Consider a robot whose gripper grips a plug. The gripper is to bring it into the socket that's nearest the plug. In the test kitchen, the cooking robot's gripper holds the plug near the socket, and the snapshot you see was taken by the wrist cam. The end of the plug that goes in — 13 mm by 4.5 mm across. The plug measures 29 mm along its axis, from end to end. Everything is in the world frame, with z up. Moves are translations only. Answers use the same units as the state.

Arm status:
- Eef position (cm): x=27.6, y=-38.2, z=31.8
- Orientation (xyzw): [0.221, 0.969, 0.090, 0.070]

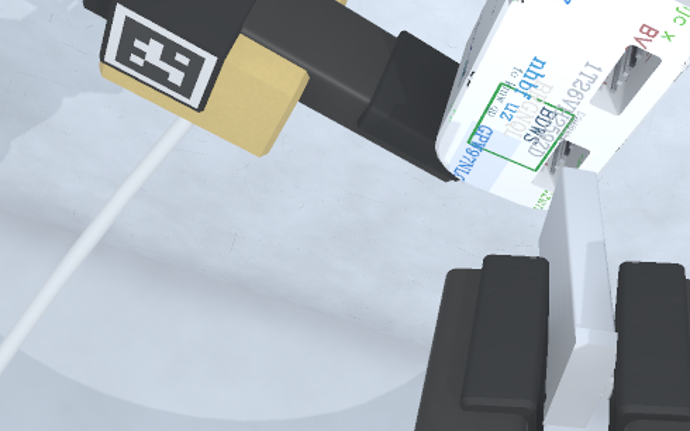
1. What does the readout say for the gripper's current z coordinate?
31.8
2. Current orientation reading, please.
[0.221, 0.969, 0.090, 0.070]
